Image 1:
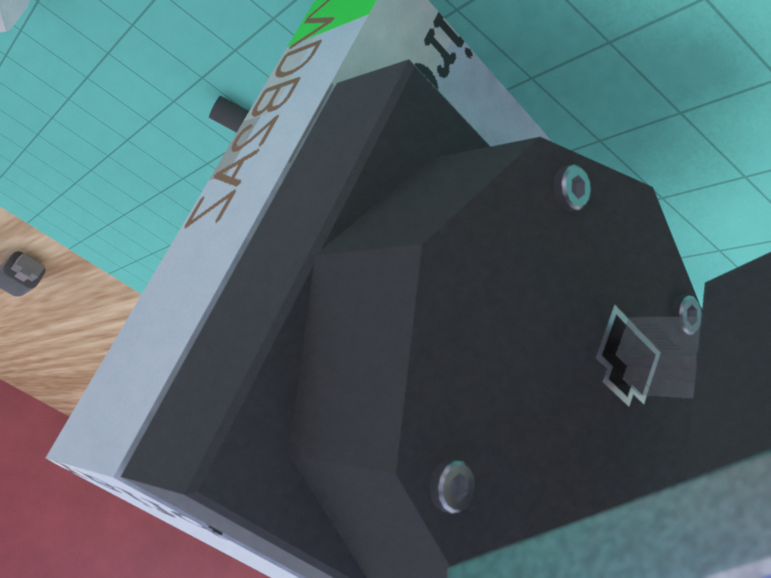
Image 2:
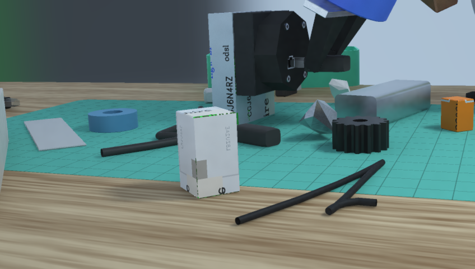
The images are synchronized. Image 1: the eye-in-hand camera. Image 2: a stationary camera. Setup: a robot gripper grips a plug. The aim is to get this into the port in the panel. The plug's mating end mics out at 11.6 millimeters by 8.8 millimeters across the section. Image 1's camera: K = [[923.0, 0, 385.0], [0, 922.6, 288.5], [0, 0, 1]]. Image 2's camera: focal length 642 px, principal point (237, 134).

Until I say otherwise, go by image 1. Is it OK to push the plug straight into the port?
Yes. It's lined up and straight, so guide it straight in.
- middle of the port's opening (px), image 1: (629, 355)
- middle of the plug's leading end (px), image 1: (640, 355)
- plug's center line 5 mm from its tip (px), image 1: (669, 356)
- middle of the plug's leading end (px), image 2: (293, 63)
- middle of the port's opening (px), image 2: (291, 63)
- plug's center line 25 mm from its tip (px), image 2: (318, 63)
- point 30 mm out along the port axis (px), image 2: (321, 63)
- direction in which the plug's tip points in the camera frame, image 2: [-0.86, -0.06, 0.51]
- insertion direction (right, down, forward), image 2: [-0.86, -0.06, 0.51]
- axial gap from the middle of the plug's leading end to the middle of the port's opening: 2.0 mm
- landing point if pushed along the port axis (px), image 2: (291, 63)
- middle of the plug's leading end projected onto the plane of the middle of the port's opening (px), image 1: (629, 355)
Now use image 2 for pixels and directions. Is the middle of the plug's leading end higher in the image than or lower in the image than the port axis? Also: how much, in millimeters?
0.0 mm
